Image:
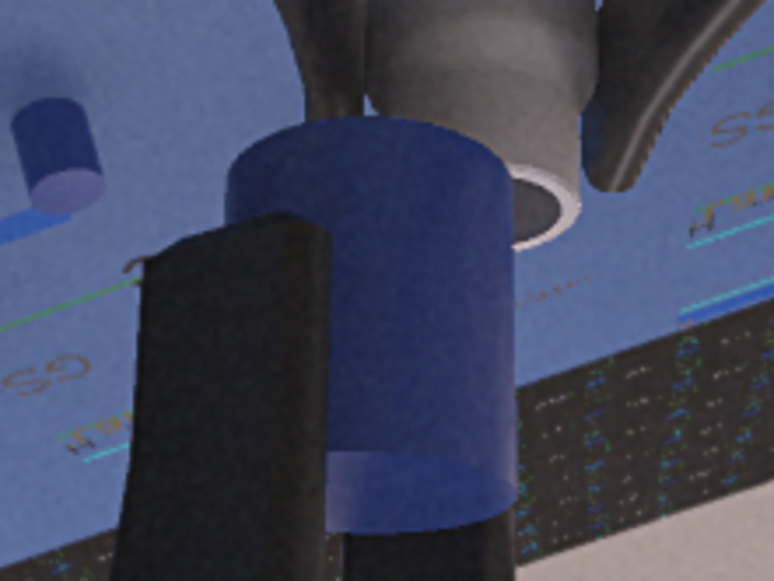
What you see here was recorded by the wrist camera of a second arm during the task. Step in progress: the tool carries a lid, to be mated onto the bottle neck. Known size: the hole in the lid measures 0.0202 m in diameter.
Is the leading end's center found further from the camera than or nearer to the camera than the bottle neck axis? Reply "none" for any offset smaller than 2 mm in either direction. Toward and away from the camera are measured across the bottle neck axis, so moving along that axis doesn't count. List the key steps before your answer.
Leading end at (368, 188), bottle neck at (480, 213)
Gap along the axis ≈ 1.5 mm
Pushed straight on, it lands at (369, 173)
Its miss has a component of 41.3 px nearer to the camera
Scale that way ≈ 5.2 px/mm
Offset = 41.3 / 5.2 = 7.9 mm
Final answer: Nearer
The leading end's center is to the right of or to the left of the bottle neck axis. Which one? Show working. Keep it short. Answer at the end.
Leading end at (368, 188), bottle neck at (480, 213)
Gap along the axis ≈ 1.5 mm
Pushed straight on, it lands at (369, 173)
Its miss has a component of 111.6 px to the left
Scale that way ≈ 11.09 px/mm
Offset = 111.6 / 11.09 = 10.1 mm
Final answer: Left
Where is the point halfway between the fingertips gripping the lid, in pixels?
(340, 298)
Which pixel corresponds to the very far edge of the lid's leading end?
(373, 250)
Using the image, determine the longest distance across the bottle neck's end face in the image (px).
198 px
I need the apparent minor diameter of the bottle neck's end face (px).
90 px
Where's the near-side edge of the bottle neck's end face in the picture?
(484, 165)
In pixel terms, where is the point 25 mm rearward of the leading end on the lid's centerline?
(363, 461)
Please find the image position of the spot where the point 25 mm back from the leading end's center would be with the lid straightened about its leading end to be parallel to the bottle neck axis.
(363, 461)
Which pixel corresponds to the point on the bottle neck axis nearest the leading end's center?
(480, 228)
